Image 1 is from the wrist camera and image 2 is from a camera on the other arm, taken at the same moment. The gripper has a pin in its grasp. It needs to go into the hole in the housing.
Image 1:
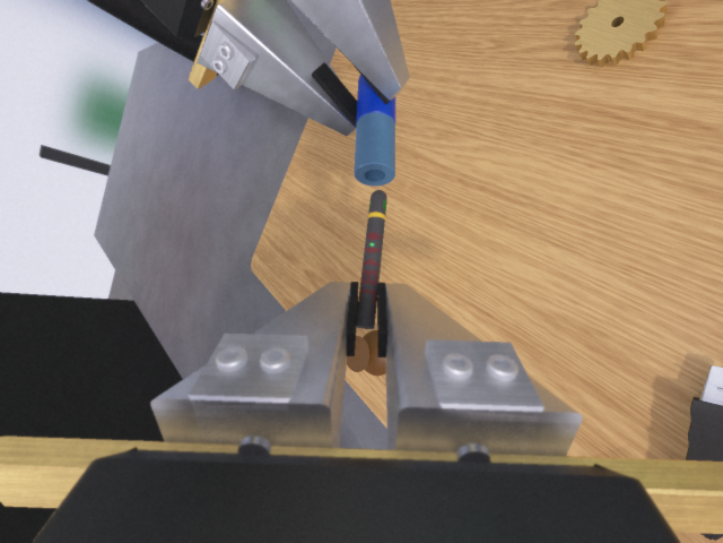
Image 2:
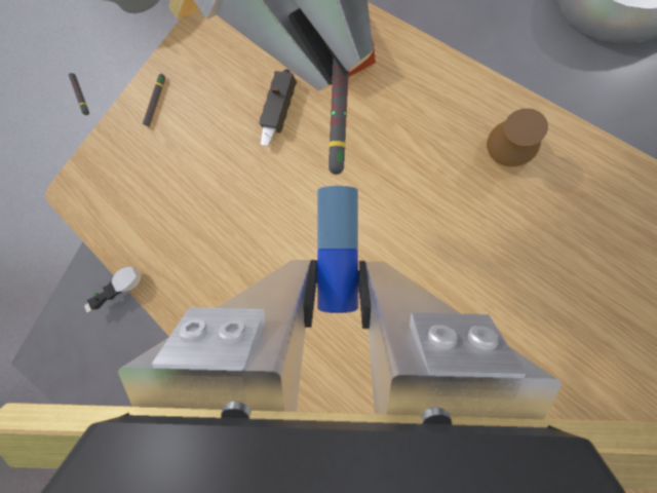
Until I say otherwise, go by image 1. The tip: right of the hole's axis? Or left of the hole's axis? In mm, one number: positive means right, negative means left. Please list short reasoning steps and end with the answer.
Tip at (379, 191), hole at (374, 175)
Gap along the axis ≈ 6.1 mm
Pushed straight in, it lands at (379, 176)
Its miss has a component of 5.2 px right
Scale that way ≈ 2.7 px/mm
Offset = 5.2 / 2.7 = 1.9 mm
Answer: +1.9
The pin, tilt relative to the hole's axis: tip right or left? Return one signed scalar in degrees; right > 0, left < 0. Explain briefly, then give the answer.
Tip at (379, 191)
30 mm back along its center line: (371, 269)
If it were straight, that would be at (378, 269)
The difference has a component of 6.8 px left
At about 2.95 px/mm, that's 6.8 / 2.95 = 2.3 mm
Its tail end leans asin(2.3 / 30) = 4° that way, so its tip points right
Answer: +4
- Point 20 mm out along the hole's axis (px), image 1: (373, 225)
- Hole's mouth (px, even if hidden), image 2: (337, 189)
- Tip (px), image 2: (335, 174)
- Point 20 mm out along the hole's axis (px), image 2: (337, 136)
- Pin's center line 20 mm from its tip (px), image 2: (338, 121)
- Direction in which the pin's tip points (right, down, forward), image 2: [-0.05, 1.00, 0.03]
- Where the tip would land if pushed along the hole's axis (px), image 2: (335, 190)
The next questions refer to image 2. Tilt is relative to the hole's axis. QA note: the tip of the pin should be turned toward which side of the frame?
Right
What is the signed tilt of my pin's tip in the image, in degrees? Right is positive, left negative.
-3°
